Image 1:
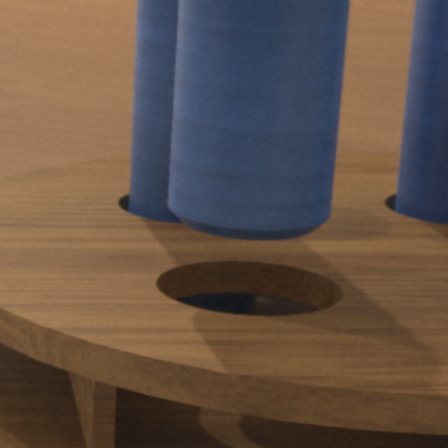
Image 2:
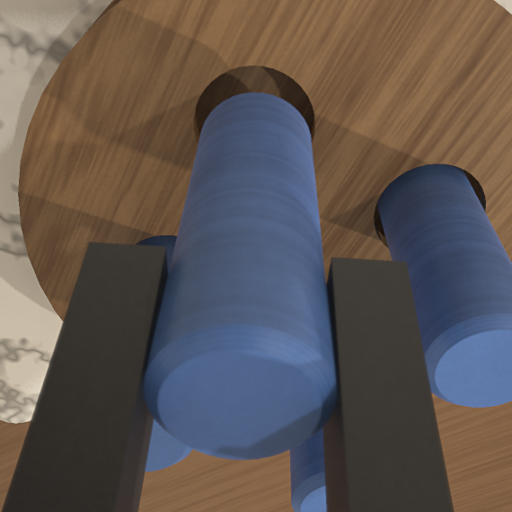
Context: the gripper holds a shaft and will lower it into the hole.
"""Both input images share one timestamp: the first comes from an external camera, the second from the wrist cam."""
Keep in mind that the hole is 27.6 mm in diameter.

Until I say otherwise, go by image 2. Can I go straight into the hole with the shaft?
Yes. It's lined up and straight, so slide it straight in.
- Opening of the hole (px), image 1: [249, 286]
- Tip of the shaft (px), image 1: [248, 222]
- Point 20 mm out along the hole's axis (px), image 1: [258, 153]
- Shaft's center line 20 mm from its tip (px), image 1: [258, 85]
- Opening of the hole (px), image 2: [254, 126]
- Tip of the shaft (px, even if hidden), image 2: [255, 142]
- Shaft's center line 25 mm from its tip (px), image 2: [252, 201]
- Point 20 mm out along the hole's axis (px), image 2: [252, 167]
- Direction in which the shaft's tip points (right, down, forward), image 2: [0.01, -0.60, 0.80]
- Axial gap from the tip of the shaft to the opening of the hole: 10 mm
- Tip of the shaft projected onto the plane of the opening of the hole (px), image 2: [256, 124]
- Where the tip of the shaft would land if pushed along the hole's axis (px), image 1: [243, 286]
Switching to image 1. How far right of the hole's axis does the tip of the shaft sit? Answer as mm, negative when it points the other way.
-1
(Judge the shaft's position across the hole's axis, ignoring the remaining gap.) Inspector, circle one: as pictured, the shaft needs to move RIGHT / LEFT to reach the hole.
Right
